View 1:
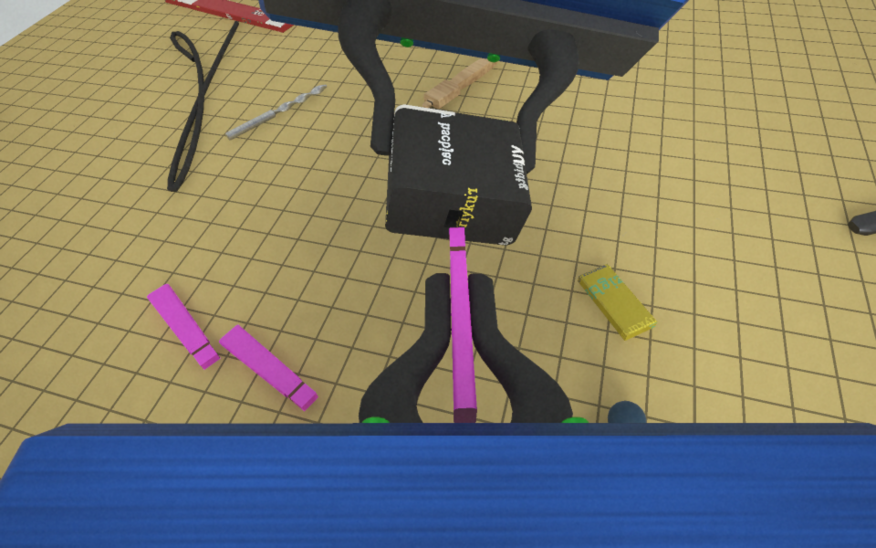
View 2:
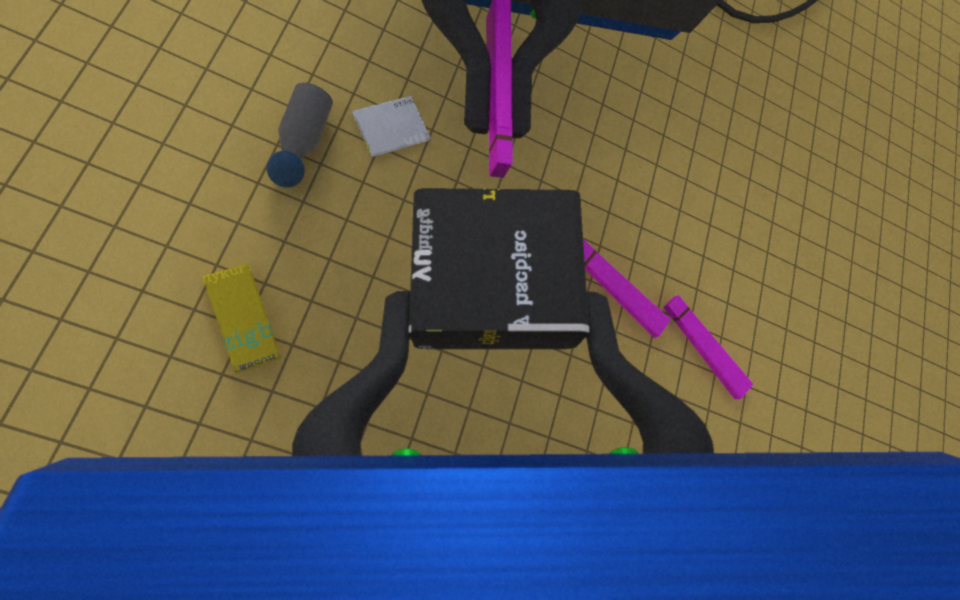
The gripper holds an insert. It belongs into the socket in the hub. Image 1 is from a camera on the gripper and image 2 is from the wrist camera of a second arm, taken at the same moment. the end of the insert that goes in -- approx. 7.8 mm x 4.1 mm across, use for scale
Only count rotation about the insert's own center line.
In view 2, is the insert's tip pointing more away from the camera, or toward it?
toward

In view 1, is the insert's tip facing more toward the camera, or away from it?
away

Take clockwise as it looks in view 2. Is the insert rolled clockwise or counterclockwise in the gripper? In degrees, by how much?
clockwise, 3 degrees

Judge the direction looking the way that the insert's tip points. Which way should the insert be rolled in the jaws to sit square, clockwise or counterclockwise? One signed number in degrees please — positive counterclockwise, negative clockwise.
-3
